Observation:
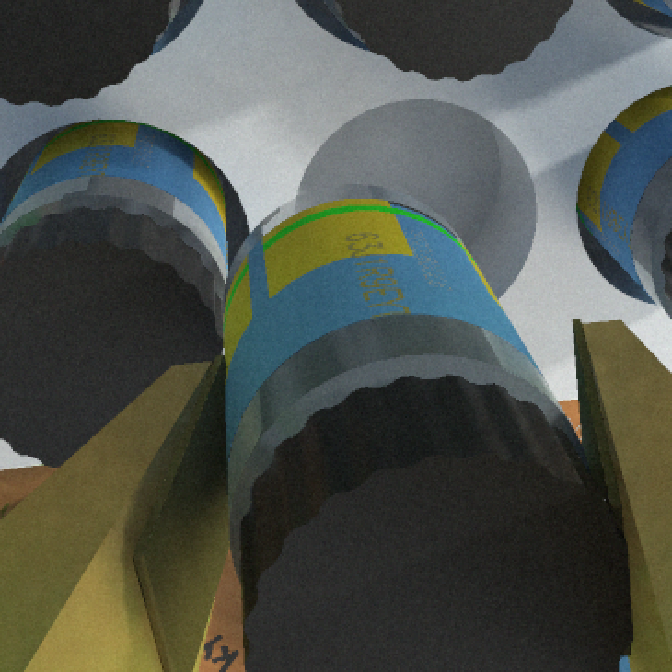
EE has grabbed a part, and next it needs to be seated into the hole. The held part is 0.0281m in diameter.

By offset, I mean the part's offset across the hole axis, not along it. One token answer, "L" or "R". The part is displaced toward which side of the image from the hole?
L
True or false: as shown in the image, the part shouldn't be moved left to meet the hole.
True
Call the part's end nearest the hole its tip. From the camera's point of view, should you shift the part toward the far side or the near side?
The far side
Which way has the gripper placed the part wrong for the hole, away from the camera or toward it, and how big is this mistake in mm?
Toward the camera, 6.0 mm.
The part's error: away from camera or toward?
Toward the camera.
